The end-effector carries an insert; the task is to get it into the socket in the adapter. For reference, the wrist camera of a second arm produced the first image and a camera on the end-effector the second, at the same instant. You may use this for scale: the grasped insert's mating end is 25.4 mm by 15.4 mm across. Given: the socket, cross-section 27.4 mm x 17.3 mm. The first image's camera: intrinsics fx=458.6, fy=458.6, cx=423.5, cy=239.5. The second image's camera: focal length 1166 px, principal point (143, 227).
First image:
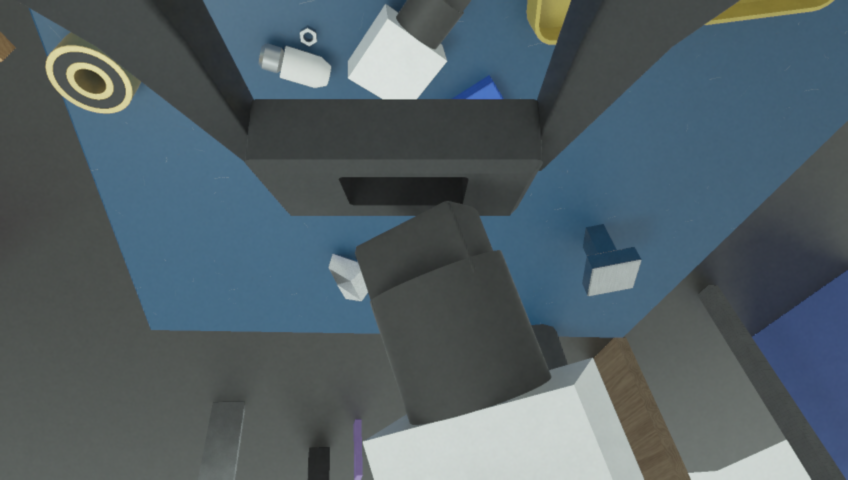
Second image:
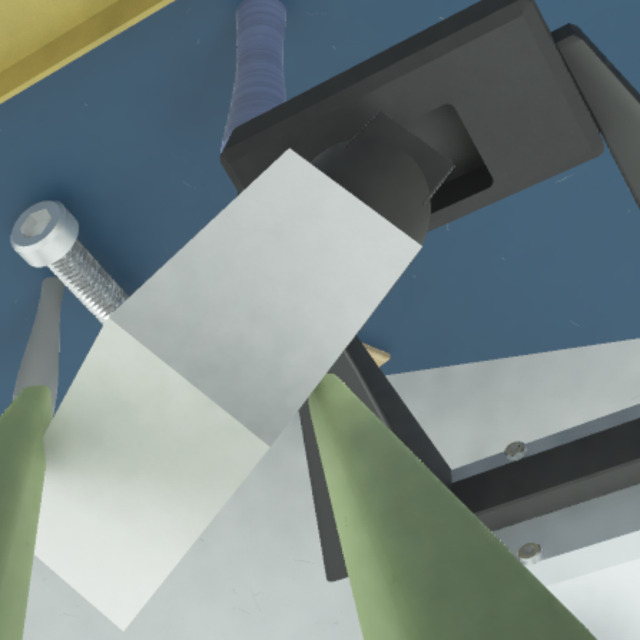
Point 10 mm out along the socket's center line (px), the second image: (400, 197)
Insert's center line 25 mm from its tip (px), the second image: (322, 254)
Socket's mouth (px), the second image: (402, 176)
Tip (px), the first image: (415, 226)
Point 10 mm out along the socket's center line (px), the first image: (404, 234)
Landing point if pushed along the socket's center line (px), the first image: (415, 195)
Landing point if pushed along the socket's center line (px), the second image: (384, 171)
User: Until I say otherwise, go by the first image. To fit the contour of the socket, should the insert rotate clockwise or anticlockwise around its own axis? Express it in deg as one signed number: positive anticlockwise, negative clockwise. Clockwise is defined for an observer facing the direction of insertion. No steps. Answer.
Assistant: -30.2
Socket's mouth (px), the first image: (405, 192)
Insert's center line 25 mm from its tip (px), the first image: (453, 333)
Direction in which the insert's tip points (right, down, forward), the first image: [-0.34, -0.92, 0.20]
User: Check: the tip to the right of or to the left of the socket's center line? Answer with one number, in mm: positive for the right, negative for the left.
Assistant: 2.3
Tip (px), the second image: (382, 186)
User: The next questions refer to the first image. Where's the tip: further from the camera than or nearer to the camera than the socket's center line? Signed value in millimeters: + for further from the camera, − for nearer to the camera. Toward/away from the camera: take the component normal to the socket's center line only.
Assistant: 2.2
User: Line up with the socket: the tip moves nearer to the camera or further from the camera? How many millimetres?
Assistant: 2.2 mm nearer
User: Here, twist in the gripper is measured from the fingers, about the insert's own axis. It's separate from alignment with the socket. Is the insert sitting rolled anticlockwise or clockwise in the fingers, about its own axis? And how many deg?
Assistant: 27.7 degrees clockwise
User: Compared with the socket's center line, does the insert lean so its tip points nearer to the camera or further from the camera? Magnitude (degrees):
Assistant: 2.9 degrees nearer
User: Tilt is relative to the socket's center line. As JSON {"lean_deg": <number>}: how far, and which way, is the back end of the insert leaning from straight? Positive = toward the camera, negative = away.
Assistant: {"lean_deg": -2.9}
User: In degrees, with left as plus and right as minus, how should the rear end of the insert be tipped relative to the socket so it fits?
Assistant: +19.7°
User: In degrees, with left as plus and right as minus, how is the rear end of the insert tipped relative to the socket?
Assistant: -19.7°
